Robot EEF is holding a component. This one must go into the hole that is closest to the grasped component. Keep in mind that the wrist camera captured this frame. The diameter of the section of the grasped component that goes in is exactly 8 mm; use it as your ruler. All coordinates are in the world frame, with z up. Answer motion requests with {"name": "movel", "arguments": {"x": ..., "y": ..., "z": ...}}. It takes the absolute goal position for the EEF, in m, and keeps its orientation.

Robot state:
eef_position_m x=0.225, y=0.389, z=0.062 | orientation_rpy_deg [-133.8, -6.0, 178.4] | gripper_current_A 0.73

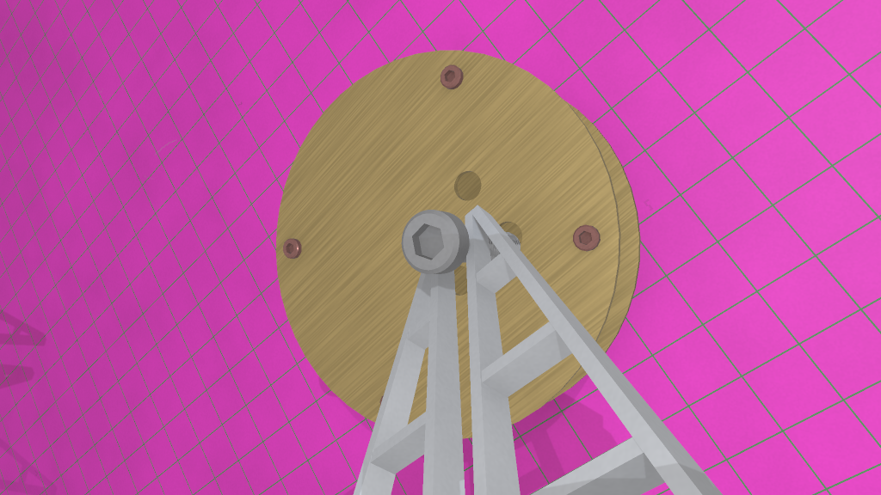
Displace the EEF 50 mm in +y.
{"name": "movel", "arguments": {"x": 0.225, "y": 0.439, "z": 0.062}}
